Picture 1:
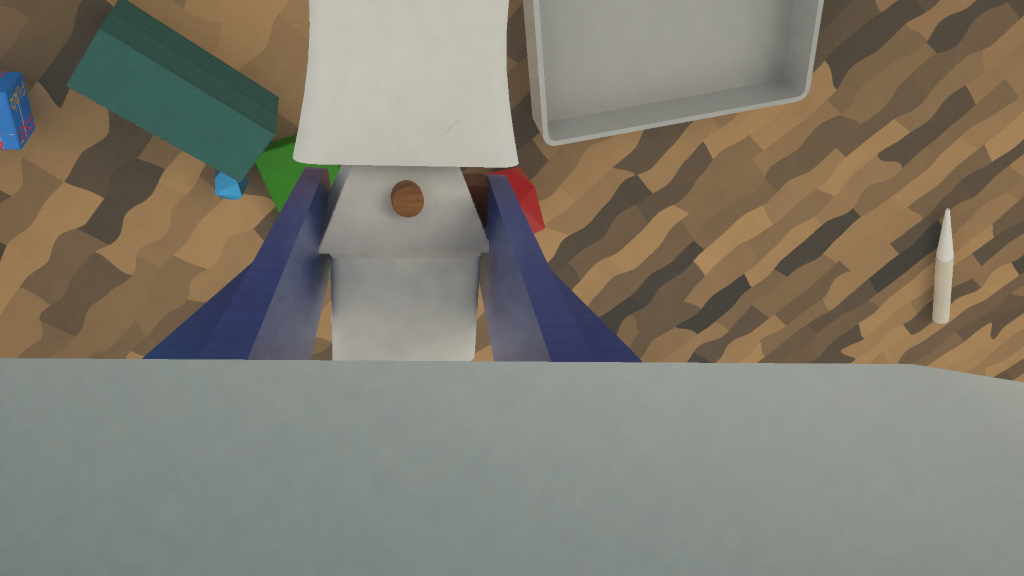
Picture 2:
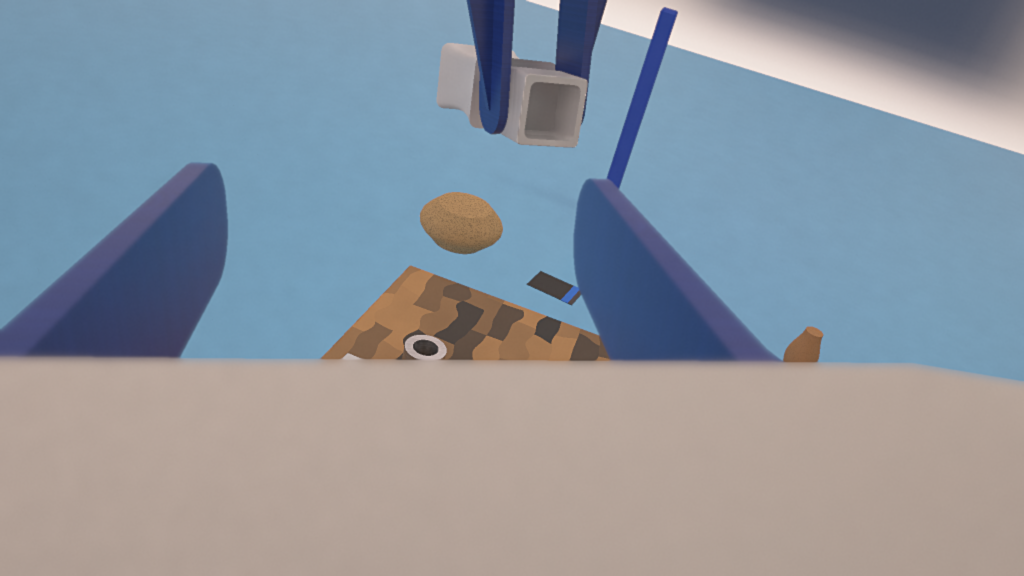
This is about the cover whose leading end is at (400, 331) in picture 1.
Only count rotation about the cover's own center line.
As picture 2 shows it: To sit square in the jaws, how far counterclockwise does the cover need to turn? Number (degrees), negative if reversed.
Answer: 5
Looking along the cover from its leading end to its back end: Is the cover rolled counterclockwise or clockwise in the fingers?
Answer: clockwise
